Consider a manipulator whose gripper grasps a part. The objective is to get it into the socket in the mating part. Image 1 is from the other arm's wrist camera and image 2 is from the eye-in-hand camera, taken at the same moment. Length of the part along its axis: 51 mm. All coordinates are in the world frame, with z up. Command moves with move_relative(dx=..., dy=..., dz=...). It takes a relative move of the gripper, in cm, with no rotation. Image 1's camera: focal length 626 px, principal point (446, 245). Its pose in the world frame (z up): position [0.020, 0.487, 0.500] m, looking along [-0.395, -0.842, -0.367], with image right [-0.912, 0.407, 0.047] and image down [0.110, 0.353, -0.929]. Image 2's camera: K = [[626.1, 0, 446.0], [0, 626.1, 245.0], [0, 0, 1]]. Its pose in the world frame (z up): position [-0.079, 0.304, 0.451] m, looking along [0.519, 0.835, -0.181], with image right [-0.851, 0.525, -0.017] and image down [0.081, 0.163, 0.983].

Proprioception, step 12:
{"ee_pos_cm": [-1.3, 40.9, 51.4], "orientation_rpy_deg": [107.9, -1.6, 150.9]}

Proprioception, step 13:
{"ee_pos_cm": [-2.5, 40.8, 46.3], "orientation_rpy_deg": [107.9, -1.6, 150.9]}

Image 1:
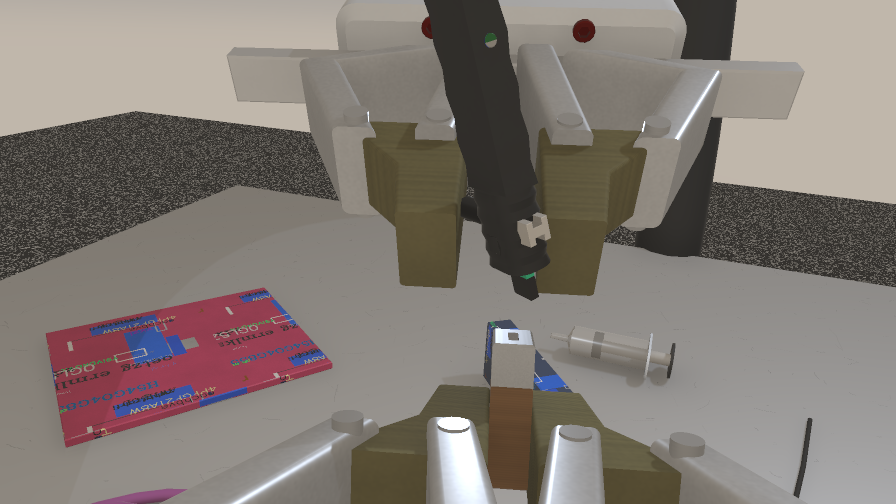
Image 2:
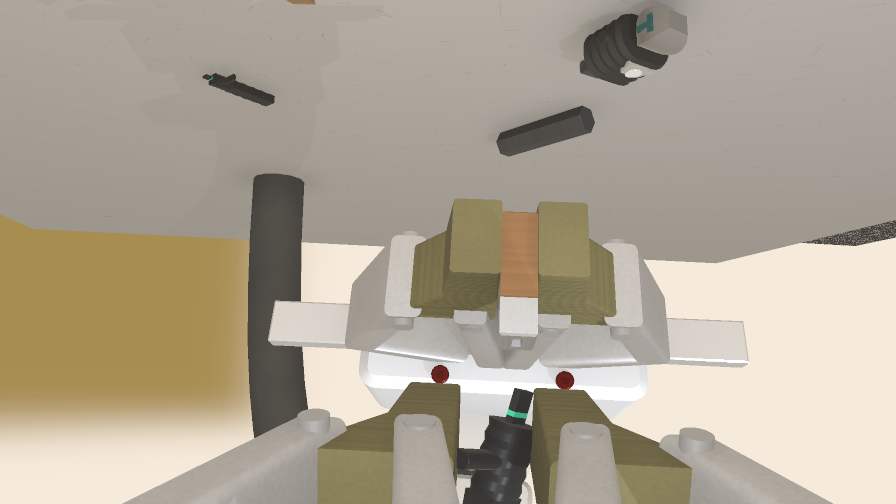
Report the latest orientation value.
[107.9, -1.6, 150.9]
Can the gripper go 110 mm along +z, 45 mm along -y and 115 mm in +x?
move_relative(dx=11.5, dy=-4.5, dz=11.0)
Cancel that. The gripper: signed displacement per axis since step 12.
[-1.2, -0.1, -5.1]
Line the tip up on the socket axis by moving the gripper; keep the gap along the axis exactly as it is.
move_relative(dx=0.0, dy=-0.4, dz=-0.1)
